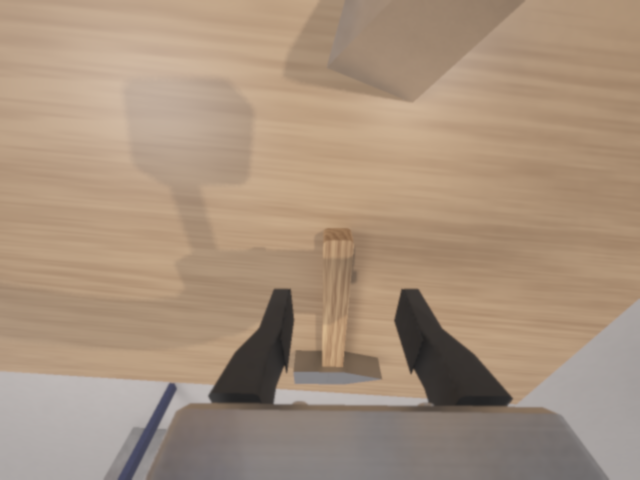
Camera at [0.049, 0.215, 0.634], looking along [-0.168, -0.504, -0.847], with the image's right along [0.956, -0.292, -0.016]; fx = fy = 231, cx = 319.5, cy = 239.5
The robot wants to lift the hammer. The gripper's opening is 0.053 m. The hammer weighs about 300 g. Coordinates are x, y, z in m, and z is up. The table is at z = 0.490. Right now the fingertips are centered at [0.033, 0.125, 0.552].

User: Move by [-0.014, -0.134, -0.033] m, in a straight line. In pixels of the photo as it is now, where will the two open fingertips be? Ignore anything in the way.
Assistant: [332, 376] and [389, 377]

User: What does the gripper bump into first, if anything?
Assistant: Nothing

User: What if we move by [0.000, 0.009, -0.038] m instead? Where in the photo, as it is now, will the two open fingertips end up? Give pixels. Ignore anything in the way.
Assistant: [294, 248] and [379, 248]

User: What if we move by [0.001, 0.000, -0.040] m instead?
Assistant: [300, 258] and [381, 257]

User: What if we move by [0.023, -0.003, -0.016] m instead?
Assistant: [335, 279] and [431, 279]

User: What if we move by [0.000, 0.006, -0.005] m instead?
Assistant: [290, 289] and [393, 289]

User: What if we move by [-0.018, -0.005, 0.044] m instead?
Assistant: [238, 413] and [380, 415]

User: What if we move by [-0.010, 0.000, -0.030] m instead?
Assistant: [283, 271] and [367, 271]
